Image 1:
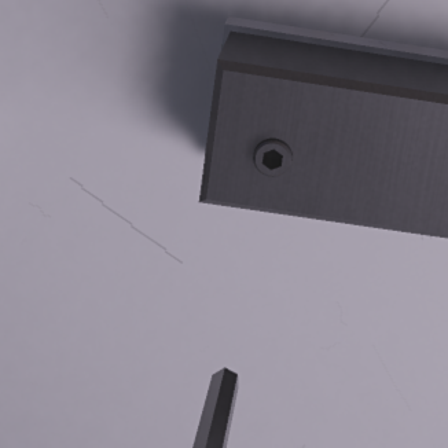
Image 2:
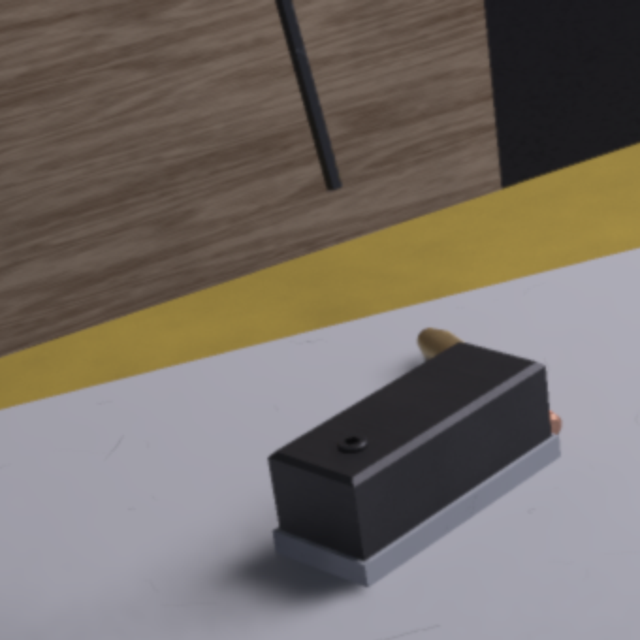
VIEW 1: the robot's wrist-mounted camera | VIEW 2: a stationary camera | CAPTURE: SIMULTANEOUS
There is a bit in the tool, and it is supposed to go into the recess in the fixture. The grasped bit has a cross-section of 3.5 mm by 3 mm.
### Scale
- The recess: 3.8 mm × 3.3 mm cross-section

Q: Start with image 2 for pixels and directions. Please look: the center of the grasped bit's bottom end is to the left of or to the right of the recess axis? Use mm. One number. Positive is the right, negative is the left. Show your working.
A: Tip at (335, 188), recess at (351, 440)
Gap along the axis ≈ 57.7 mm
Pushed straight in, it lands at (370, 446)
Its miss has a component of 18.1 px to the right
Scale that way ≈ 4.73 px/mm
Offset = 18.1 / 4.73 = 3.8 mm
=> 3.8

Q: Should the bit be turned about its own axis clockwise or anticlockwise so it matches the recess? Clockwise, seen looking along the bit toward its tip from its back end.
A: Clockwise

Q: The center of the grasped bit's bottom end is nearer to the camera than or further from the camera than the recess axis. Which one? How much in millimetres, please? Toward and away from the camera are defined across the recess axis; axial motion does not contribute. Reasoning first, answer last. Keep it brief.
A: Image 2: tip at (335, 188), recess at (351, 440)
Image 1: tip at (225, 380), recess at (272, 159)
Let g be the gap along the axis, d the offset away from image 2's camera, and s the offset to the right in image 2
s ≈ 3.8 mm
In image 2 it looks 49.4 mm out along the axis: 0.89 g + 0.46 d = 49.4
In image 1 it looks 26.4 mm out along the axis: 0.37 g - 0.72 d + 0.59 s = 26.4
Solving: g = 57.6 mm, d = -4.0 mm
=> Nearer, 4.0 mm

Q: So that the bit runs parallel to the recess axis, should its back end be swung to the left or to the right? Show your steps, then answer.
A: Tip at (335, 188)
30 mm back along its center line: (293, 38)
If it were straight, that would be at (314, 39)
The difference has a component of 20.1 px to the left
At about 5.26 px/mm, that's 20.1 / 5.26 = 3.8 mm
Its back end leans asin(3.8 / 30) = 7° that way, so its tip points to the right
=> Right

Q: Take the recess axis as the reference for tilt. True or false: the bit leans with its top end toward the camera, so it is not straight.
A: False

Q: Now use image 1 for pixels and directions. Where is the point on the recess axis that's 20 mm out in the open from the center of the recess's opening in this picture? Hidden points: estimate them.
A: (261, 208)

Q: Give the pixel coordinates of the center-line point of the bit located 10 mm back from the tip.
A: (217, 414)

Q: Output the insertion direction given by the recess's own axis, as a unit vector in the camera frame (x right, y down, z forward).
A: [-0.02, -0.27, 0.96]

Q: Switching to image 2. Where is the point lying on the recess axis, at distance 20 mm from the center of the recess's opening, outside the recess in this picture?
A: (339, 355)

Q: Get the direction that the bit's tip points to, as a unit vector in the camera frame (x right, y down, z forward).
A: [0.26, 0.90, 0.35]

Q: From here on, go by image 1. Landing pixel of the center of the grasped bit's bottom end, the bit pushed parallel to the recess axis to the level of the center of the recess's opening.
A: (268, 190)
